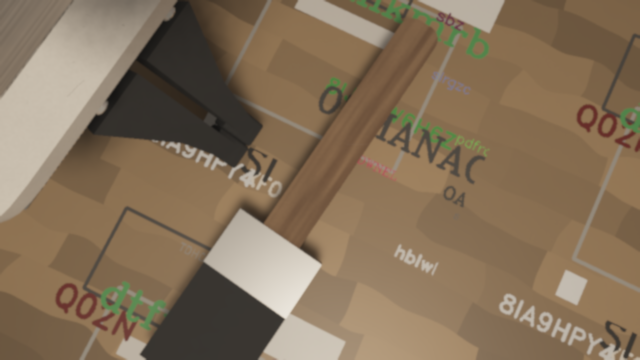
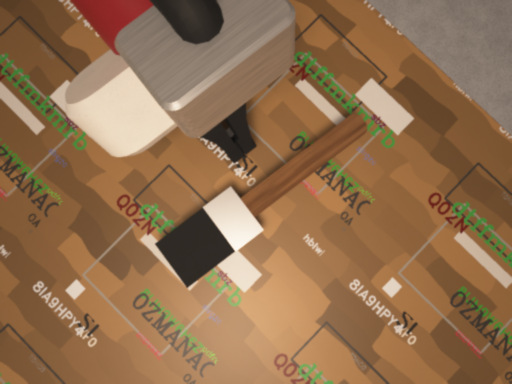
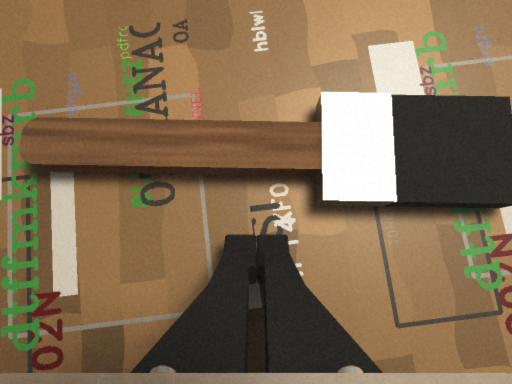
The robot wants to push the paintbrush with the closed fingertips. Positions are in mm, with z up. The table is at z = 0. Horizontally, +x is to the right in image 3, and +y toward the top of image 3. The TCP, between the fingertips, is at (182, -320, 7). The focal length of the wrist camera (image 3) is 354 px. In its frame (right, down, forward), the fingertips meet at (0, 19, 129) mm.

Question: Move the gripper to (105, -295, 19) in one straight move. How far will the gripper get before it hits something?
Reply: All the way
